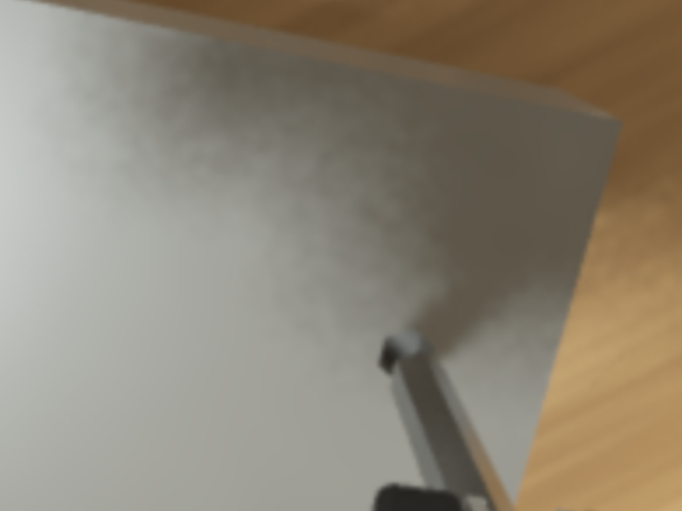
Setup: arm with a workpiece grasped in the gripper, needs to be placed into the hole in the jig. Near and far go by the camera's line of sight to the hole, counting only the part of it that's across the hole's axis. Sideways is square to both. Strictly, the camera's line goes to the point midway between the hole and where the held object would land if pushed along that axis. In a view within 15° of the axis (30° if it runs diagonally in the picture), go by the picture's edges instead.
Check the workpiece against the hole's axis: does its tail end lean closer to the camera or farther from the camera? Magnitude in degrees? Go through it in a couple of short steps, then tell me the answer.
Leading end at (416, 376)
30 mm back along its center line: (459, 477)
If it were straight, that would be at (477, 485)
The difference has a component of 15.3 px closer to the camera
At about 10.79 px/mm, that's 15.3 / 10.79 = 1.4 mm
Its tail end leans asin(1.4 / 30) = 3° that way, so its leading end points farther from the camera
Answer: closer, 3°

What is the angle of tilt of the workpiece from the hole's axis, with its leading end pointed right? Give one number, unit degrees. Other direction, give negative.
2

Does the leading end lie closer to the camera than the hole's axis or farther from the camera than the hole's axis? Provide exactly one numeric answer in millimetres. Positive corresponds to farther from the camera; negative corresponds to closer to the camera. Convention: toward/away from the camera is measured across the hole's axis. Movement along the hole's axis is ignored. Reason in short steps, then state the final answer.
Leading end at (416, 376), hole at (405, 356)
Gap along the axis ≈ 7.4 mm
Pushed straight in, it lands at (404, 355)
Its miss has a component of 1.0 px closer to the camera
Scale that way ≈ 8.75 px/mm
Offset = 1.0 / 8.75 = 0.1 mm
Answer: -0.1

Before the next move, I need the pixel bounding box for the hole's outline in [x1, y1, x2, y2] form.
[378, 329, 433, 382]

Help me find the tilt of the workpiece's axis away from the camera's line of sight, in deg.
18°

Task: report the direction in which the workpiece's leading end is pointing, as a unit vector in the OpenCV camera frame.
[-0.01, -0.32, 0.95]

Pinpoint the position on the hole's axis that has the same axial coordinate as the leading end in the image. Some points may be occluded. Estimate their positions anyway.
(417, 377)

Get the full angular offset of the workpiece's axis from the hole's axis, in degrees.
3°
